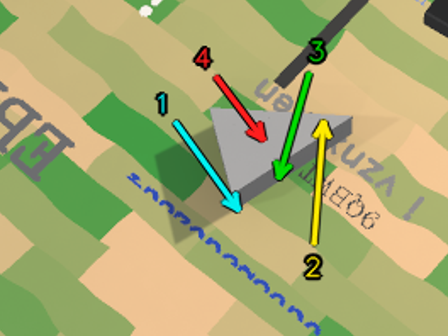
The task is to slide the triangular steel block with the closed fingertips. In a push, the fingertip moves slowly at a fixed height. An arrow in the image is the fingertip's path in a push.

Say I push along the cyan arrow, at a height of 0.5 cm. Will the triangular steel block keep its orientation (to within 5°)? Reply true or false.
false
